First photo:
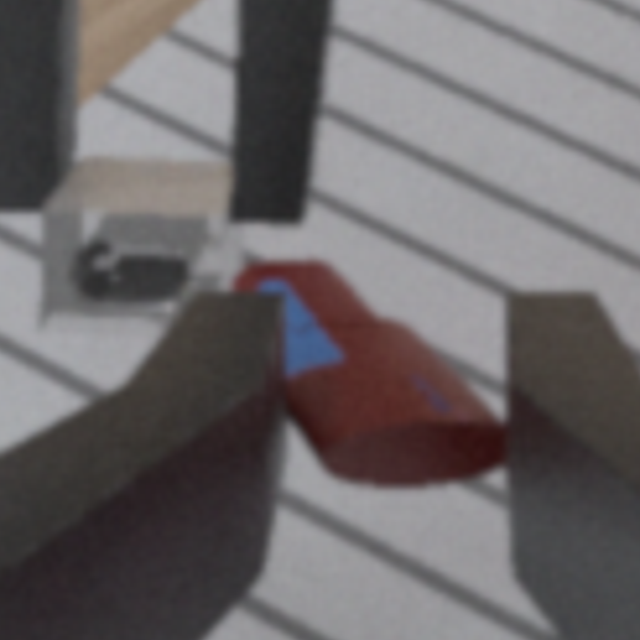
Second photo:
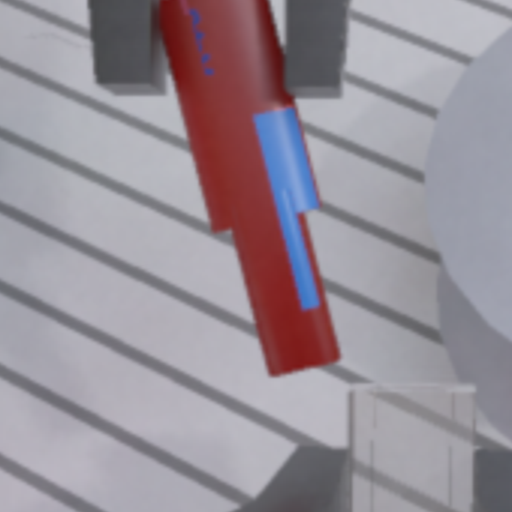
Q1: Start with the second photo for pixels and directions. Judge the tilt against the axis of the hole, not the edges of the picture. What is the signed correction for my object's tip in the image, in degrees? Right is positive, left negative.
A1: -15°

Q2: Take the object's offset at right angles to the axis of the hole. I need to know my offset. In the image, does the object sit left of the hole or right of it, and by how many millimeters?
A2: Left of it, 13.0 mm

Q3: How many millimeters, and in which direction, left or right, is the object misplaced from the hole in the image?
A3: 13.0 mm, left

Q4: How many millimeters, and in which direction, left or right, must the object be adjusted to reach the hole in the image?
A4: 13.0 mm, right

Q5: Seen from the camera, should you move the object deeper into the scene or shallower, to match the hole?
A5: Shallower

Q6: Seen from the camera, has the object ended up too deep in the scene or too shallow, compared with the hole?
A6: Too deep
